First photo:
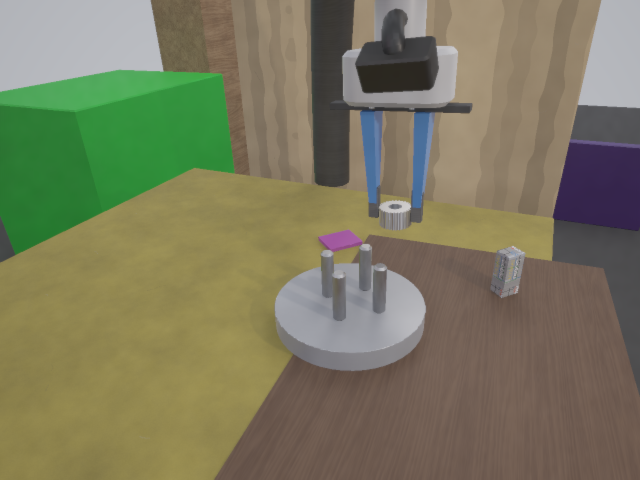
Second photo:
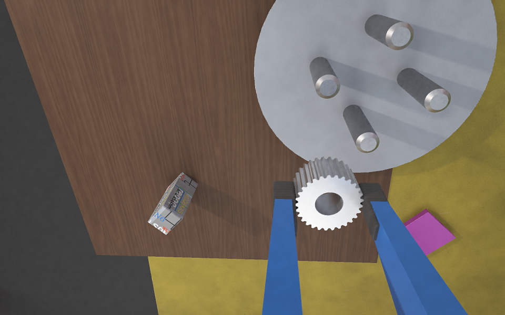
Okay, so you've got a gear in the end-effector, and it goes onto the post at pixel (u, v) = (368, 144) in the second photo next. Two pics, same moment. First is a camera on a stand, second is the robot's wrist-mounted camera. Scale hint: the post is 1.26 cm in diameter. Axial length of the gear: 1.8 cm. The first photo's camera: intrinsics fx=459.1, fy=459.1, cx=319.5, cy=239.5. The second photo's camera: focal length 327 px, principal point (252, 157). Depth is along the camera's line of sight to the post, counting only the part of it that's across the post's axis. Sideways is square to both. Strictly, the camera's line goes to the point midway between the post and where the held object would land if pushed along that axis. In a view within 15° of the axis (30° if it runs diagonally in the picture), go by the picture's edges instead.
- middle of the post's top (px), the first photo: (365, 245)
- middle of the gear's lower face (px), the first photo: (395, 223)
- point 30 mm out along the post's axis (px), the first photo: (366, 218)
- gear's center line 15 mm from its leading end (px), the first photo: (395, 209)
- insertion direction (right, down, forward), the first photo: [0.03, 0.88, 0.47]
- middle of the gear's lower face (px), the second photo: (323, 183)
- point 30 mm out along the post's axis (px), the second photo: (382, 171)
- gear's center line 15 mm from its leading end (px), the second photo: (328, 200)
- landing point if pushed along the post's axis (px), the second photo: (319, 161)
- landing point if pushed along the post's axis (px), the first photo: (394, 244)
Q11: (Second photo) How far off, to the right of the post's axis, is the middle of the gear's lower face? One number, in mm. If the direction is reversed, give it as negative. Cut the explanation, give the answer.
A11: -28.2
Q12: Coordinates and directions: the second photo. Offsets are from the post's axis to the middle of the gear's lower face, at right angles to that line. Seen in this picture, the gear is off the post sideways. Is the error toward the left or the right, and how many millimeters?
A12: Toward the left, 28.2 mm
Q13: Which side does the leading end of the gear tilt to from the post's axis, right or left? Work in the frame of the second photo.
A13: left
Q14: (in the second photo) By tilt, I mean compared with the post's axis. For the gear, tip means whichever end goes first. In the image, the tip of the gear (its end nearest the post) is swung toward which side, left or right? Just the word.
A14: left
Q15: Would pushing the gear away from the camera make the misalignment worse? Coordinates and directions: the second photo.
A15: Yes
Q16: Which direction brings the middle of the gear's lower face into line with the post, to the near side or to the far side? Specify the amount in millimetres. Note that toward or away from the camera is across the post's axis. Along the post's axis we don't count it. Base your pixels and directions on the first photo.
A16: near side, 4.2 mm
